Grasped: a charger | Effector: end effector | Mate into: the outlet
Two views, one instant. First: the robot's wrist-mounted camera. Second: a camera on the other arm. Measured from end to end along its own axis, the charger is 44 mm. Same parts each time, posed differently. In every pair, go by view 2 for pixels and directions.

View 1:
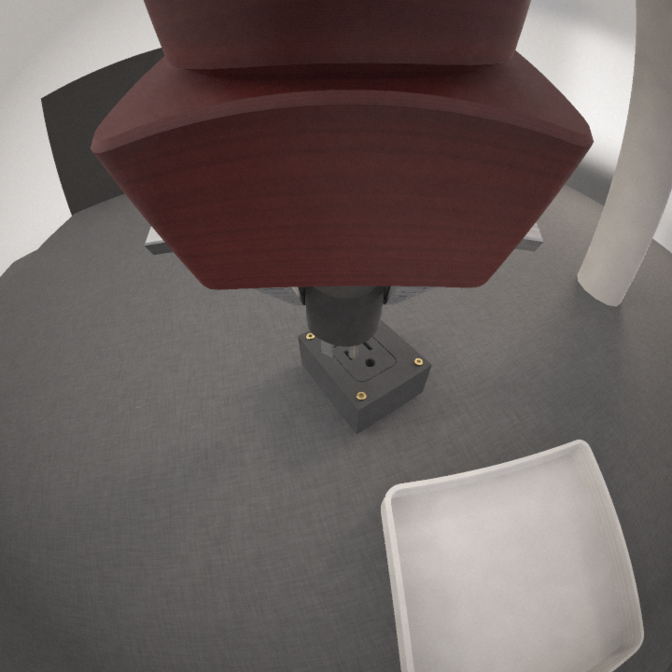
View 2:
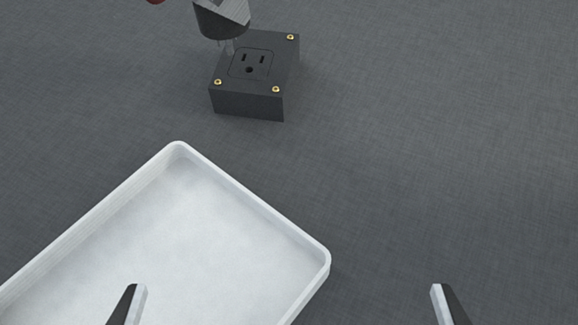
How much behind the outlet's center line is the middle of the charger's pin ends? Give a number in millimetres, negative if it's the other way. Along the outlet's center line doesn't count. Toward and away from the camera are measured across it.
5.1
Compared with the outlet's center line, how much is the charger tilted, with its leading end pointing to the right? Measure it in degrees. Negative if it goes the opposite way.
0
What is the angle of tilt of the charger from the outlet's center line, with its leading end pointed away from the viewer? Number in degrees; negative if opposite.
1
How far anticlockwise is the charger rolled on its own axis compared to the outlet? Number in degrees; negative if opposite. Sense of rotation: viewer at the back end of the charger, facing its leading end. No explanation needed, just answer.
24
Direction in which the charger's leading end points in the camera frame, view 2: [0.03, 0.52, 0.85]

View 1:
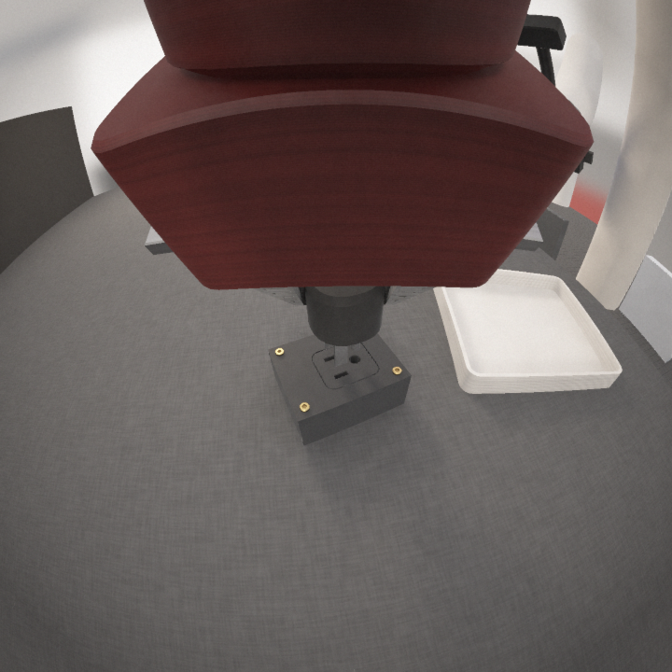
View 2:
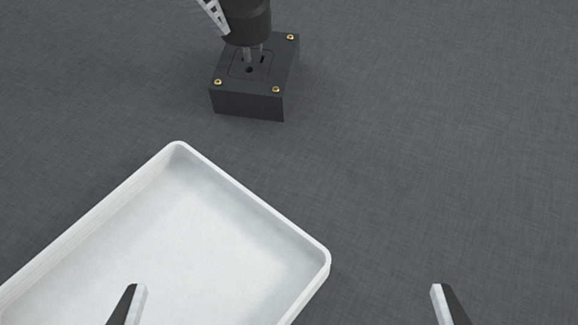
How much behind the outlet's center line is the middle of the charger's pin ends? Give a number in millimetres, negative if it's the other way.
-0.1
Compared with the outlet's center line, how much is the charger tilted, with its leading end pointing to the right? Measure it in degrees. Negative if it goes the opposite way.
0
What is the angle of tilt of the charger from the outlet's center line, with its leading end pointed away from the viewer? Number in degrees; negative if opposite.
0
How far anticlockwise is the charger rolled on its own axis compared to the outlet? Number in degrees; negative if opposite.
0
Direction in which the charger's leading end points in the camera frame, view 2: [0.03, 0.54, 0.84]

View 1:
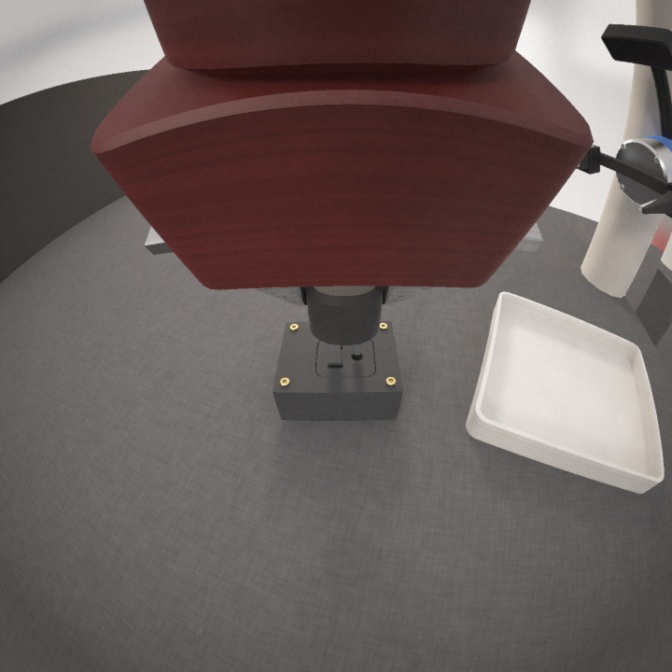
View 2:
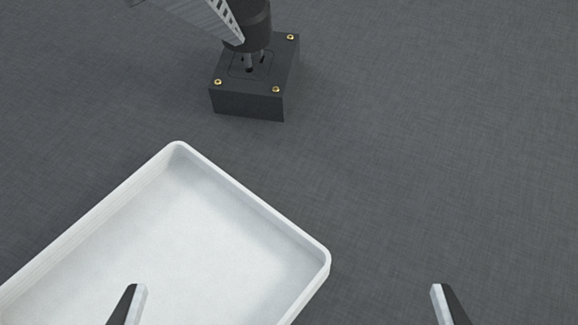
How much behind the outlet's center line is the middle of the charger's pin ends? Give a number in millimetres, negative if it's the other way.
0.3
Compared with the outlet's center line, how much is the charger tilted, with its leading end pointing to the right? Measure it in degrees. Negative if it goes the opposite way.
0
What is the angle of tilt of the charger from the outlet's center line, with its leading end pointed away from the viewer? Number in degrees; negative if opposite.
0
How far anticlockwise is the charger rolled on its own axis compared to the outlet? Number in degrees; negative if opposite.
0
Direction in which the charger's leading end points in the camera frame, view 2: [0.03, 0.54, 0.84]

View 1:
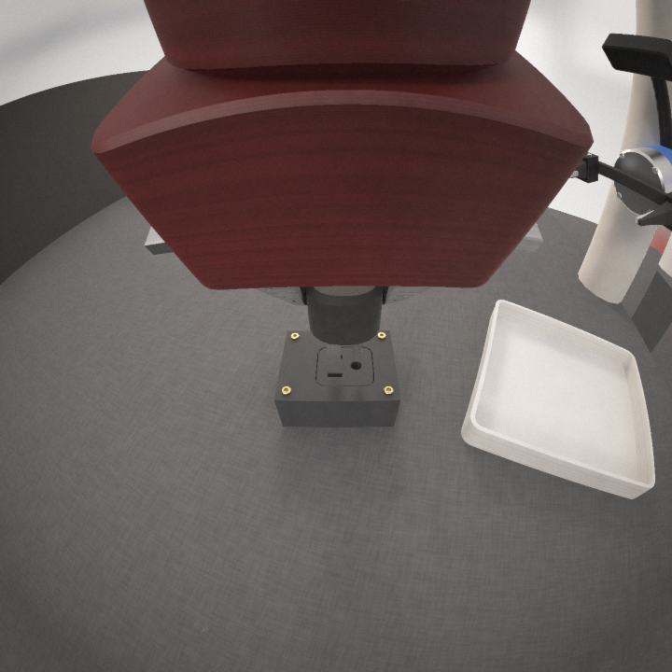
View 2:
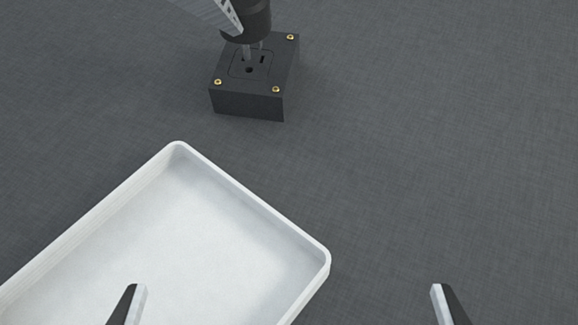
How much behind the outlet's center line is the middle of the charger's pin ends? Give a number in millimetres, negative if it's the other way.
0.0
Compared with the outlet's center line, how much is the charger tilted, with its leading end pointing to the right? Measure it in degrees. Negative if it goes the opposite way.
0
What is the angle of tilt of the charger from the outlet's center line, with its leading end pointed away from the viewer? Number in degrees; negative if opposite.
0
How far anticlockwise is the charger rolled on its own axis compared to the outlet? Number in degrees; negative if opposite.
0
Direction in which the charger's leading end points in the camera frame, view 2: [0.03, 0.54, 0.84]

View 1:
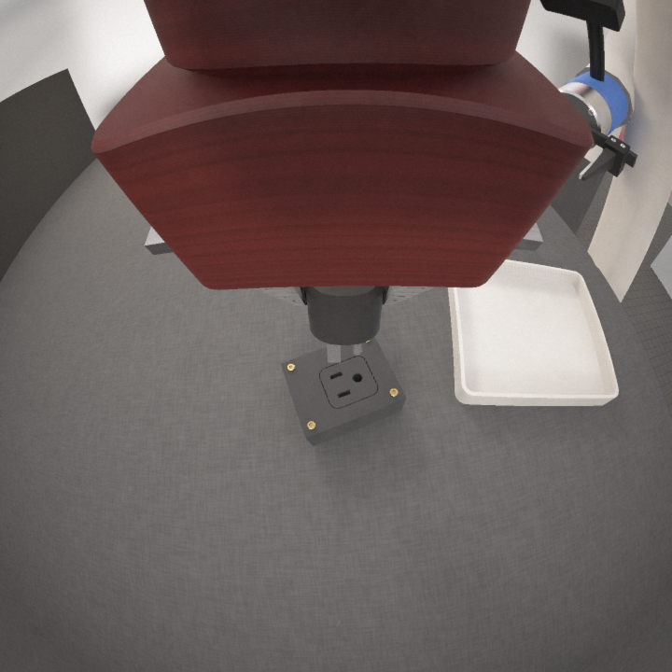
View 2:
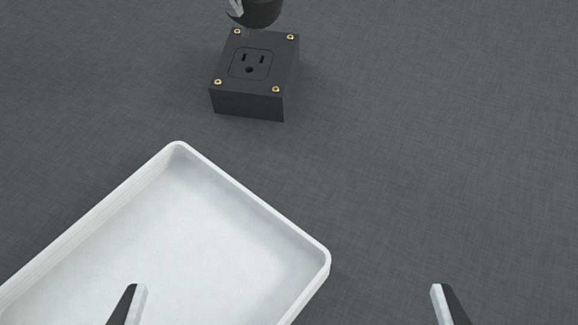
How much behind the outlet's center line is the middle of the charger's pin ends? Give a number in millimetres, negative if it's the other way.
-2.1
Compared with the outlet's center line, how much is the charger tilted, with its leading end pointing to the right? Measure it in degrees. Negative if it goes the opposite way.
-9
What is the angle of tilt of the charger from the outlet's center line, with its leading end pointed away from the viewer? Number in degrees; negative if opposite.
13
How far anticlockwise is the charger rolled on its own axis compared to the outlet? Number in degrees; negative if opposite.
-21
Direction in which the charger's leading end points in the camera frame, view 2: [-0.16, 0.36, 0.92]

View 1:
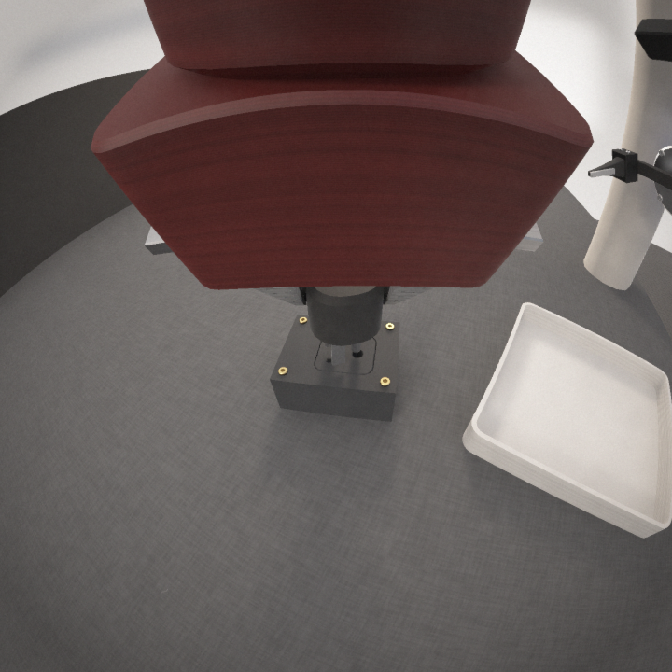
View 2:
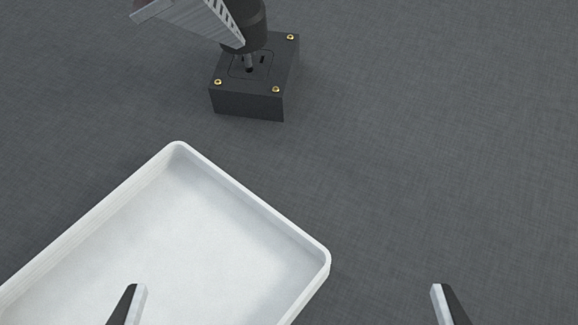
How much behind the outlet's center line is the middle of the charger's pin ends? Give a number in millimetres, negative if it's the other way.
1.0
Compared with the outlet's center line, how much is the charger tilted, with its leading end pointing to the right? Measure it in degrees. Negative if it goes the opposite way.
1
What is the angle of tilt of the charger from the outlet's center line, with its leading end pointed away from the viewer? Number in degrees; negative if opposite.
2
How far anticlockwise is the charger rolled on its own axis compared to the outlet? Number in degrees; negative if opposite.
27
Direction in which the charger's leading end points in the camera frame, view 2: [0.04, 0.51, 0.86]
